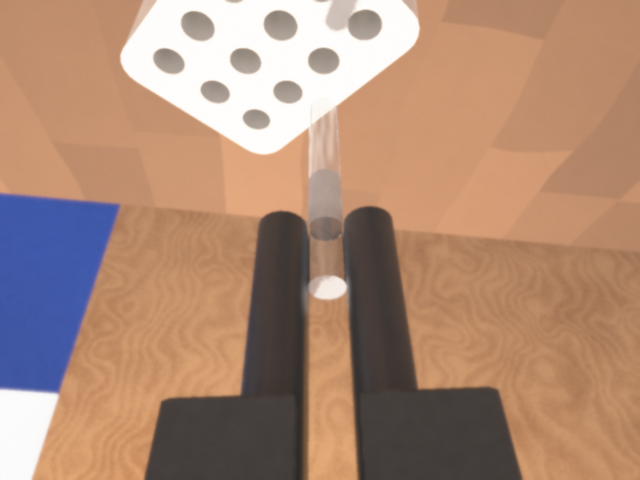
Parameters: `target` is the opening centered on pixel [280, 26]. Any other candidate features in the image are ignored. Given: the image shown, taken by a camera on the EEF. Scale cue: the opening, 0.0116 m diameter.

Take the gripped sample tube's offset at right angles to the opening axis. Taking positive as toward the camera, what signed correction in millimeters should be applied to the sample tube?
+4.0 mm

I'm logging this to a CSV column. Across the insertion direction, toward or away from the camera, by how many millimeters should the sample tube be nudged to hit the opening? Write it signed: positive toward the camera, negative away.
4.0

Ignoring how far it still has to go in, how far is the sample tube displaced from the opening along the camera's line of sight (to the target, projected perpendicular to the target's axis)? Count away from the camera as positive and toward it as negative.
+4.0 mm

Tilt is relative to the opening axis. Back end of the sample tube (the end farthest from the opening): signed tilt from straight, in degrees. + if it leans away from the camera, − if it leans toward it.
-11°

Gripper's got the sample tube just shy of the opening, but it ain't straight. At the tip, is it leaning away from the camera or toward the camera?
Away

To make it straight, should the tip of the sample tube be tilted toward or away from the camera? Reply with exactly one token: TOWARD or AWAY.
TOWARD

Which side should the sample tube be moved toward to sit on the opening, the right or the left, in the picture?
left

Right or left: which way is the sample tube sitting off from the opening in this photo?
right

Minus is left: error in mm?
16.1 mm

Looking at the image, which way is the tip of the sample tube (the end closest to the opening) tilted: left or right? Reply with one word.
left

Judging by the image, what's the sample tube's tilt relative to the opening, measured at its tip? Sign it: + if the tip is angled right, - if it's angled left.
-2°

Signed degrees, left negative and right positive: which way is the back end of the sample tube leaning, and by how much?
+2°
